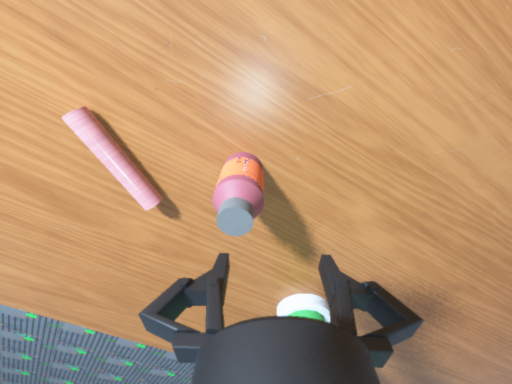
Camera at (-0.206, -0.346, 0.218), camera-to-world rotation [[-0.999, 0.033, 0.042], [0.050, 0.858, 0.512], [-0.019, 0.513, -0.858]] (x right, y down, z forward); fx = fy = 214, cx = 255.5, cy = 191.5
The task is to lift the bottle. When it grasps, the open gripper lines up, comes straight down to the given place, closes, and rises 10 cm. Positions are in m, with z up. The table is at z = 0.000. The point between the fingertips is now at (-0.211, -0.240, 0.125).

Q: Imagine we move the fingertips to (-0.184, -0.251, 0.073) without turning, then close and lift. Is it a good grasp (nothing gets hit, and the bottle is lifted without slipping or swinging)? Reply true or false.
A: true
